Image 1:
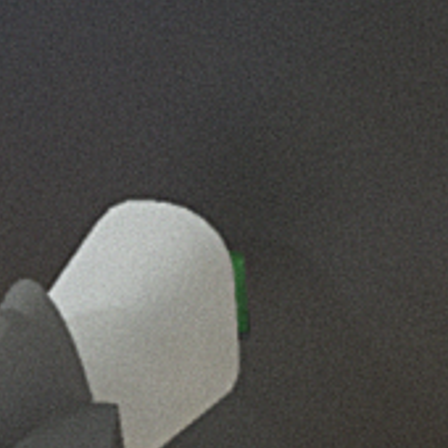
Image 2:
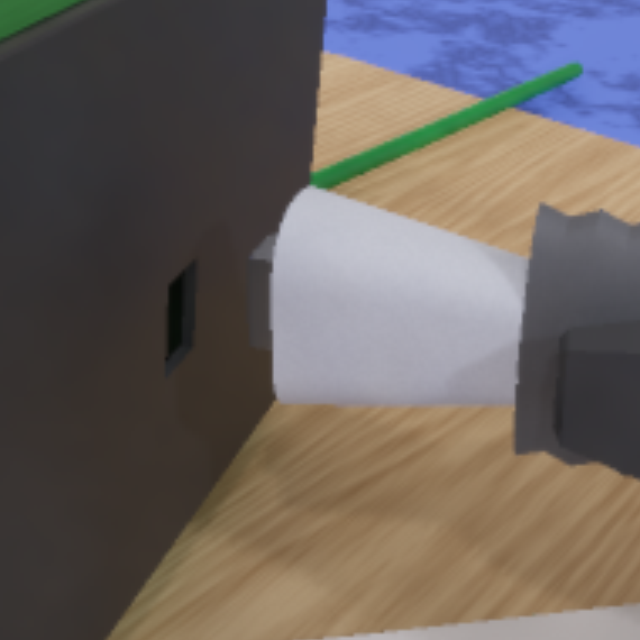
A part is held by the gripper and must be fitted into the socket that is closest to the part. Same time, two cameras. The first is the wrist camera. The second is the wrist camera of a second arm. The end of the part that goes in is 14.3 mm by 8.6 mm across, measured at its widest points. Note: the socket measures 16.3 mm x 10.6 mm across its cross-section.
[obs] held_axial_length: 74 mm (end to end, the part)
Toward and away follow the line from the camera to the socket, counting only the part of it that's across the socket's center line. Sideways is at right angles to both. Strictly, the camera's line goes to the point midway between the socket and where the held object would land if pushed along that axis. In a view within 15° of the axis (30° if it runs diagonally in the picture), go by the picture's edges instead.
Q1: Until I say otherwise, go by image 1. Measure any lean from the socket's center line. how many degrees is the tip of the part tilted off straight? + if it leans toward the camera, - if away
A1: -4°

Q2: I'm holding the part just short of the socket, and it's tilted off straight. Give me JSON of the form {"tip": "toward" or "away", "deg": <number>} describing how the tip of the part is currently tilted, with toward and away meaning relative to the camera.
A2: {"tip": "away", "deg": 4}

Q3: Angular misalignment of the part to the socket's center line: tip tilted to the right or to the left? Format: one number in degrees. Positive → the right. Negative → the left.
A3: +3

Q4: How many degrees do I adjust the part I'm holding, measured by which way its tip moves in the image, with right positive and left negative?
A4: -3°

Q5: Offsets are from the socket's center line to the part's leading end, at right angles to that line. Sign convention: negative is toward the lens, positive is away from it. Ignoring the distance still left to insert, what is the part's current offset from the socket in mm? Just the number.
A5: -6.4

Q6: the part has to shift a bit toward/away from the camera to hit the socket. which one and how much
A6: away, 6.4 mm
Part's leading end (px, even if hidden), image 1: (182, 288)
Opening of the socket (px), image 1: (215, 293)
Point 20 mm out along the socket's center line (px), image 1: (168, 363)
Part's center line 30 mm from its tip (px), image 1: (88, 390)
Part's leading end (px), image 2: (258, 289)
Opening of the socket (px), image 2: (181, 317)
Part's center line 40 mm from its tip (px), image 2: (531, 334)
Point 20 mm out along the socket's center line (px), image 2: (305, 349)
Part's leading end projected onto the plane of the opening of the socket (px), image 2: (183, 271)
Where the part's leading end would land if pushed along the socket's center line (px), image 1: (210, 250)

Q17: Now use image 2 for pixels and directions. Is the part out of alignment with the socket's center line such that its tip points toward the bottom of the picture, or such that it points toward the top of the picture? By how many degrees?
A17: Down, 4°

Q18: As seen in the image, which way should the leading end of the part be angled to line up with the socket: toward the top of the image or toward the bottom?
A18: top
